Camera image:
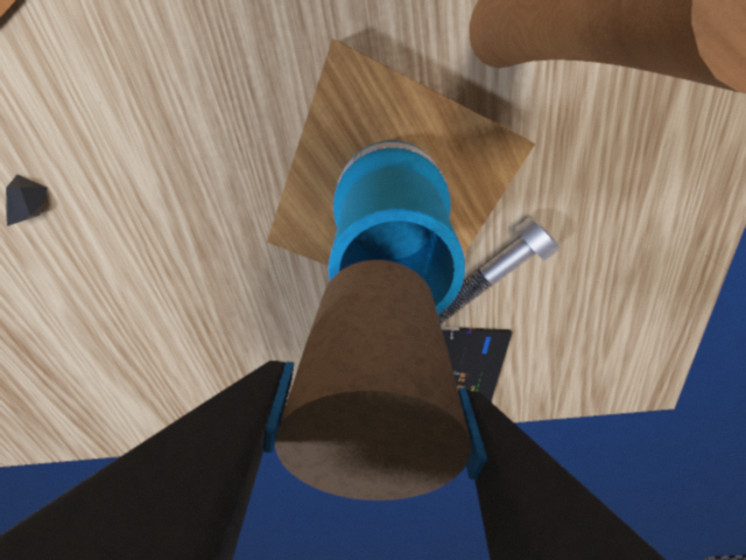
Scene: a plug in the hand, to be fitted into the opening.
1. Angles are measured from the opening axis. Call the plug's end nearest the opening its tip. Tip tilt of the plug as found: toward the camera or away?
As found, the tip is tilted 3.7° toward the camera.

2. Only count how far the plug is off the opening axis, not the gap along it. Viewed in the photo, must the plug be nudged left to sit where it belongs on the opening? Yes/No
No

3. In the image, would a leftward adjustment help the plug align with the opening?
No

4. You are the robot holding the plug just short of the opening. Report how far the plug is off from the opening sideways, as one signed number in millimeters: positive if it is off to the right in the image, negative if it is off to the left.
-5.6 mm

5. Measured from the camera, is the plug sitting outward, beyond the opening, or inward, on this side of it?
Outward

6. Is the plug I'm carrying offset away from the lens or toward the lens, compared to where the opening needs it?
It's offset away from the lens.

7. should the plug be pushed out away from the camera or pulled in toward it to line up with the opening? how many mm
pulled in toward the camera, 3.6 mm
